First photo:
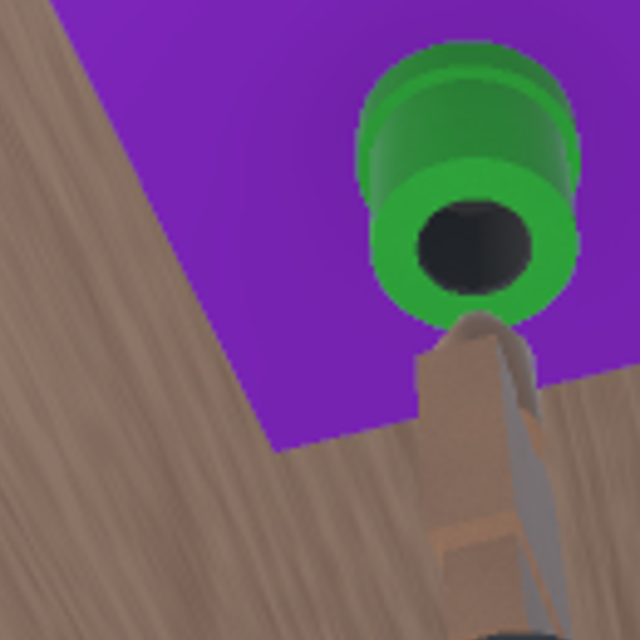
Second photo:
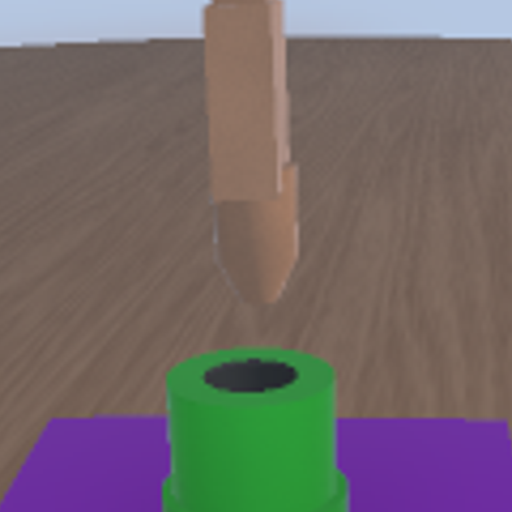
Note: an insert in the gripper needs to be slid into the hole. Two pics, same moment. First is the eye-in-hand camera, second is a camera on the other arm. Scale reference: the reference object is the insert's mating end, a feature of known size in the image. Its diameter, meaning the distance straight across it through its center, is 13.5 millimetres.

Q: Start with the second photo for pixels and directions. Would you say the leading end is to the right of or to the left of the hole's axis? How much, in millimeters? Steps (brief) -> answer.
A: Leading end at [258, 298], hole at [250, 375]
Gap along the axis ≈ 11.7 mm
Pushed straight in, it lands at [261, 365]
Its miss has a component of 10.9 px to the right
Scale that way ≈ 6.06 px/mm
Offset = 10.9 / 6.06 = 1.8 mm
So: right, 1.8 mm
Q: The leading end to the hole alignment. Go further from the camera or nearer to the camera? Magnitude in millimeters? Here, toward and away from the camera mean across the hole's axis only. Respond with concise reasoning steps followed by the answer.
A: The second photo: leading end at [258, 298], hole at [250, 375]
The first photo: leading end at [477, 330], hole at [474, 248]
Let g be the gap along the axis, d the offset away from the second photo's camera, and s the offset to the right in the second photo
s ≈ 1.8 mm
In the second photo it looks 12.5 mm out along the axis: 0.94 g + 0.35 d = 12.5
In the first photo it looks 10.5 mm out along the axis: 0.57 g + 0.78 d + 0.26 s = 10.5
Solving: g = 11.7 mm, d = 4.3 mm
So: nearer, 4.3 mm
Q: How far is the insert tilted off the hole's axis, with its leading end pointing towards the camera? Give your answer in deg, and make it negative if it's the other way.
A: 2
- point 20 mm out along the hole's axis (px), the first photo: [480, 340]
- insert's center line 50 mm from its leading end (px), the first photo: [505, 613]
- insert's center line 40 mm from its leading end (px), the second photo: [247, 54]
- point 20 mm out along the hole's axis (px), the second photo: [246, 257]
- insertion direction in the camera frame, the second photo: [0.03, 0.88, 0.48]
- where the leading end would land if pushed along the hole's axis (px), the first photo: [474, 277]
